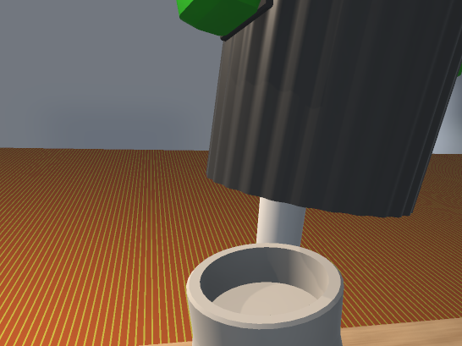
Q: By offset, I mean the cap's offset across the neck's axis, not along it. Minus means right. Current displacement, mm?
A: -7.4 mm

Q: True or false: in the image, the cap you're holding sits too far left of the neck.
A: False

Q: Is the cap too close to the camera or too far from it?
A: Too far

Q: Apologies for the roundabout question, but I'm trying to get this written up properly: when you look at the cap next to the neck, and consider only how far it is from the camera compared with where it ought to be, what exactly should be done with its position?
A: Move it closer to the camera

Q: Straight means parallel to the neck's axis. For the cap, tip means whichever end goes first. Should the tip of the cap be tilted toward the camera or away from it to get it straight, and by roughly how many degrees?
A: Away from the camera, 10°

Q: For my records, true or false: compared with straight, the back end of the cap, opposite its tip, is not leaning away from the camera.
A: False

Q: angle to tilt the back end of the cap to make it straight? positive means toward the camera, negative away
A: +10°

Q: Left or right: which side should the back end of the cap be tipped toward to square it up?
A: Left

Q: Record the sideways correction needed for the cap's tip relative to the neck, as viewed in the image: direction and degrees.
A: Right, 12°
